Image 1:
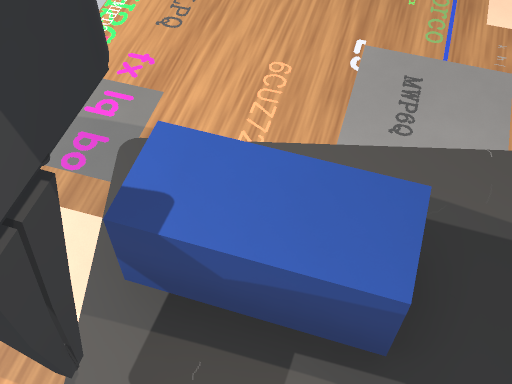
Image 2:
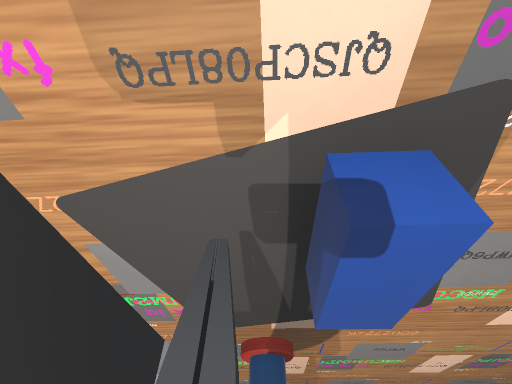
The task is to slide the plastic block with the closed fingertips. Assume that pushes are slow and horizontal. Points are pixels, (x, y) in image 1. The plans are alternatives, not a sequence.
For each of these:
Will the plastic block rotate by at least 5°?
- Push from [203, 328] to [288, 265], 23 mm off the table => Yes
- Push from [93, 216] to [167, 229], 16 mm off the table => No
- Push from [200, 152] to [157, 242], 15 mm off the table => Yes
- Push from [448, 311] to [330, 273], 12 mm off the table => No
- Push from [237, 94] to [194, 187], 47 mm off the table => Yes
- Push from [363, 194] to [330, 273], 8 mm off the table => Yes
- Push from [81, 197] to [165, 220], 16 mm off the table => No
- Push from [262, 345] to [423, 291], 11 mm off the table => Yes
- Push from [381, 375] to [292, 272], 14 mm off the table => Yes
